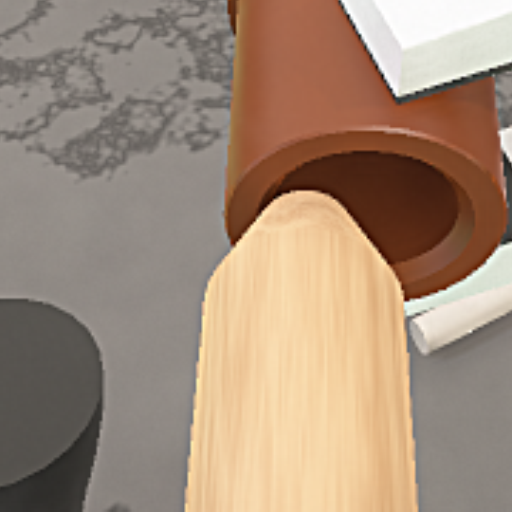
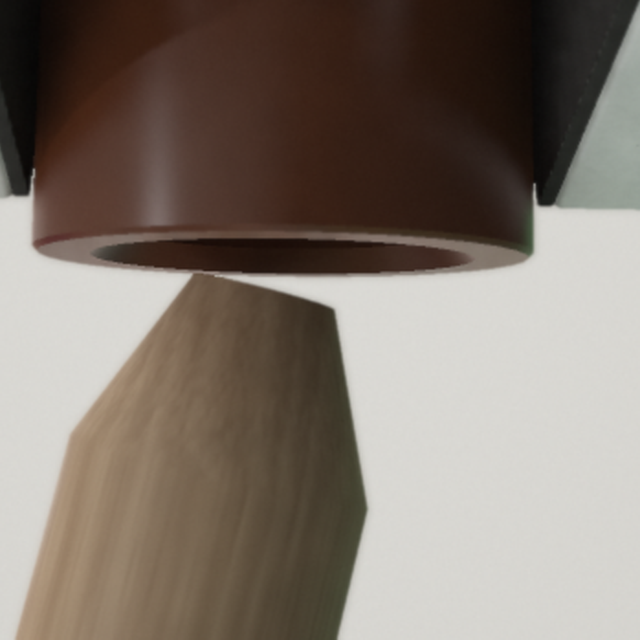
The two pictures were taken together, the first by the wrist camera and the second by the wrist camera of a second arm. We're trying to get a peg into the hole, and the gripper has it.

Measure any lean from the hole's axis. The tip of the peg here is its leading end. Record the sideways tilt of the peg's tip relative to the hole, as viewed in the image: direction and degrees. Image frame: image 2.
Right, 13°
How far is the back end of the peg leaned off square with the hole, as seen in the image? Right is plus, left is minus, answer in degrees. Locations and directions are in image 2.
-13°
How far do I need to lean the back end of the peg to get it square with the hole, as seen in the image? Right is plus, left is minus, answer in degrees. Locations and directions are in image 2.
13°
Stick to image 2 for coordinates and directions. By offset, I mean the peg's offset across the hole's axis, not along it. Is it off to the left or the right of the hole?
left
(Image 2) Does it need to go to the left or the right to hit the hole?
right
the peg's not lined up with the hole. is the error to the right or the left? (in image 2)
to the left
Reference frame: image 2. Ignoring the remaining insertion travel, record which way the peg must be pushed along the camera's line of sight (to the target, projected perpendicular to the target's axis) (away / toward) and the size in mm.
Toward, 8 mm
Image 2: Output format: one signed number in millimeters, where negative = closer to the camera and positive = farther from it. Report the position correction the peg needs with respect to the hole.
-8
